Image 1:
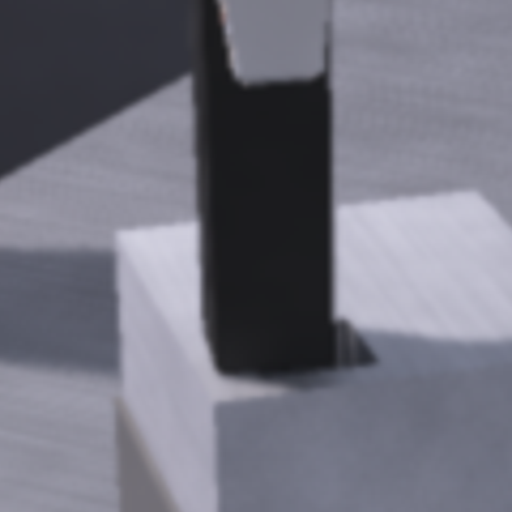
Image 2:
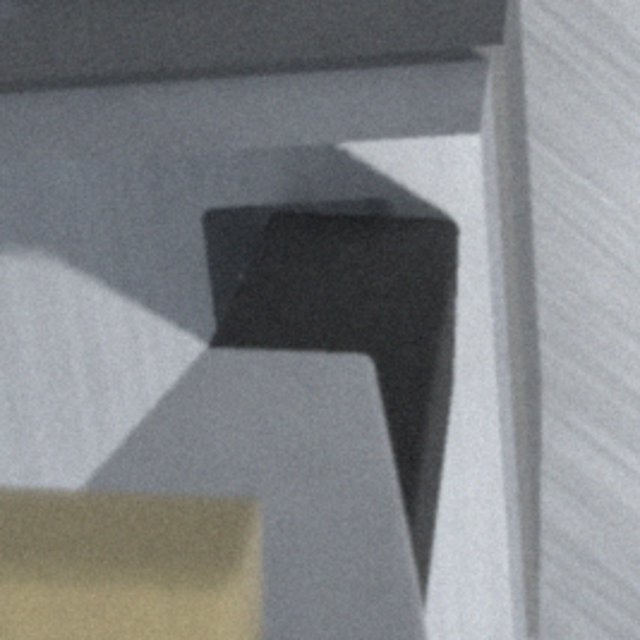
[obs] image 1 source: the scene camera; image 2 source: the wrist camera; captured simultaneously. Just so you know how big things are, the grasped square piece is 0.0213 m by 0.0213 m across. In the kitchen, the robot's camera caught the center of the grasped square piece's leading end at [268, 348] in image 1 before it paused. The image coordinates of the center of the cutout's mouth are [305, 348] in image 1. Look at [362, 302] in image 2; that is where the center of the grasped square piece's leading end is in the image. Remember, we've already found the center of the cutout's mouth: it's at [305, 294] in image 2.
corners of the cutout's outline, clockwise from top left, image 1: [231, 332], [347, 317], [381, 364], [260, 380]
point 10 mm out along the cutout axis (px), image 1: [304, 295]
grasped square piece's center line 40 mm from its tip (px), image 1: [262, 134]
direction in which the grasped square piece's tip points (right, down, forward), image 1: [0.00, 0.92, 0.40]
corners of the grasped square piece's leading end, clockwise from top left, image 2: [276, 216], [452, 223], [446, 386], [277, 377]
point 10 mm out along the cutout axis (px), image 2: [294, 326]
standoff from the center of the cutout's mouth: 0.2 mm
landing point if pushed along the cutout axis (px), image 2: [362, 302]
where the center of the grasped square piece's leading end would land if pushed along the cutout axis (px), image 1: [268, 349]
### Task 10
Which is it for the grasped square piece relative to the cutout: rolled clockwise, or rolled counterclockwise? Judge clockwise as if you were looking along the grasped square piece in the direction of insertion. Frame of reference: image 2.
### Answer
clockwise
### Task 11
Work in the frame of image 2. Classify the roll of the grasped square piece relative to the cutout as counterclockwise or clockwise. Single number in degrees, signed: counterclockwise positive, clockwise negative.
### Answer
-6
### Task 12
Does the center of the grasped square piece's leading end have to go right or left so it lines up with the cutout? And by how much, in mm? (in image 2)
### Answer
left, 6.4 mm
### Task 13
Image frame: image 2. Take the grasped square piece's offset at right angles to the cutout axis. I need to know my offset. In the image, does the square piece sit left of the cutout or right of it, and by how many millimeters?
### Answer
Right of it, 6.4 mm
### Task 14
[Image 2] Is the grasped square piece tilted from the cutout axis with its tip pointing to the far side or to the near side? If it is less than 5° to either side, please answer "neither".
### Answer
neither
